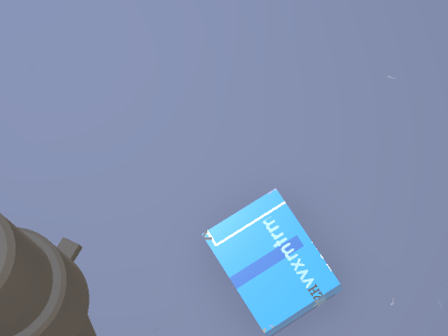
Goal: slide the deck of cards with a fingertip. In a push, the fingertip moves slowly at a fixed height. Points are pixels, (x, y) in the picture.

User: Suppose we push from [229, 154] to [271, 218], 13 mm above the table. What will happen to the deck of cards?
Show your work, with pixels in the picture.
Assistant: In the picture, it goes mostly down.
The center of mass is at [272, 262].
The push's line passes right of the center of mass.
Pushing down, right of the center of mass, turns it clockwise.
Answer: It slides, and turns clockwise by about 10° (seen from above).
